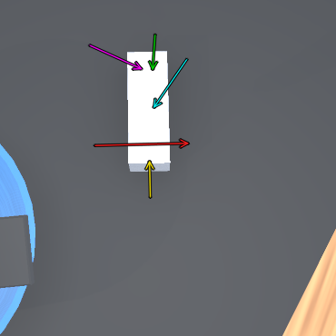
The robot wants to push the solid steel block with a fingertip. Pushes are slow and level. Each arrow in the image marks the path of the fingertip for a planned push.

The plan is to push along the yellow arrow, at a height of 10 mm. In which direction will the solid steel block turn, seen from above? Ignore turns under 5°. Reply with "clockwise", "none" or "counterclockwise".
none
